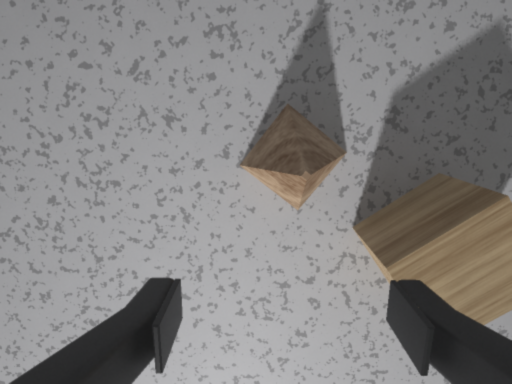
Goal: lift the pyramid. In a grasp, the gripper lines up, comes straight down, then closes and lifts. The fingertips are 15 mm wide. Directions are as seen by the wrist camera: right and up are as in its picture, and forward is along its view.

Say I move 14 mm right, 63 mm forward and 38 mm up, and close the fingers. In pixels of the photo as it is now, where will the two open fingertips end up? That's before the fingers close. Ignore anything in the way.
(235, 187) and (366, 188)

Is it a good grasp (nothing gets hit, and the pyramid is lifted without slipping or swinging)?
No.

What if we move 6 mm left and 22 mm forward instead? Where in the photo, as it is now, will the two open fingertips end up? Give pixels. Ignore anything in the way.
(180, 280) and (352, 282)

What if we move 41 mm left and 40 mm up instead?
(62, 179) and (267, 181)
